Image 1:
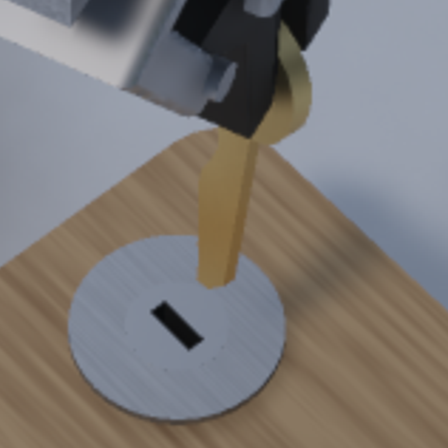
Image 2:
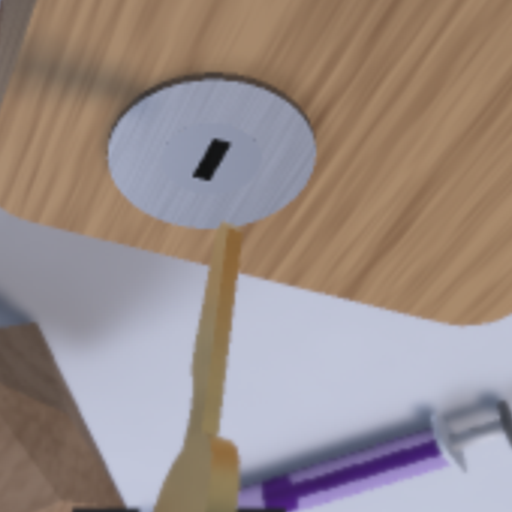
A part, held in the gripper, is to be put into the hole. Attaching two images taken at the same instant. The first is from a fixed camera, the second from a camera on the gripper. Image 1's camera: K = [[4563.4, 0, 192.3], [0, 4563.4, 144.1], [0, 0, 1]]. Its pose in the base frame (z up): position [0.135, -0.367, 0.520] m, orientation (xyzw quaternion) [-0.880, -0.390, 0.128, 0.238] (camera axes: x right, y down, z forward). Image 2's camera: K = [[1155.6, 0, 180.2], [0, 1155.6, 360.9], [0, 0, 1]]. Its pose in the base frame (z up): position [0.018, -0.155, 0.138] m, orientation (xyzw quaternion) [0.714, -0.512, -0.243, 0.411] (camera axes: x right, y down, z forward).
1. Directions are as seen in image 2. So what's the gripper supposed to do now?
Tilt the part's tail end 7 degrees right and 2 degrees to the far side, pivoting on its leading end. Move the part 1.6 mm left and 4.4 mm to the far side. Then slide it straight in.
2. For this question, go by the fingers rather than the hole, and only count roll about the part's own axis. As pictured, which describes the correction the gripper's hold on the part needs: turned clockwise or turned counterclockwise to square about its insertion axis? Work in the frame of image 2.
It needs to be turned counterclockwise.
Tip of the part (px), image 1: (207, 280)
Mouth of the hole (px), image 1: (176, 325)
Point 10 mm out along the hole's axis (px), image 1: (178, 281)
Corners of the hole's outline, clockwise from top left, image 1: (148, 312), (164, 300), (204, 339), (189, 351)
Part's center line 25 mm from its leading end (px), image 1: (230, 146)
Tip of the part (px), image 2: (226, 228)
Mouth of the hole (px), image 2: (211, 159)
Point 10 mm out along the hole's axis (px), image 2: (212, 219)
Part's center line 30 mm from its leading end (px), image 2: (197, 445)
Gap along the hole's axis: 15.5 mm
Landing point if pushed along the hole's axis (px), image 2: (223, 133)
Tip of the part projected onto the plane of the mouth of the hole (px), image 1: (204, 349)
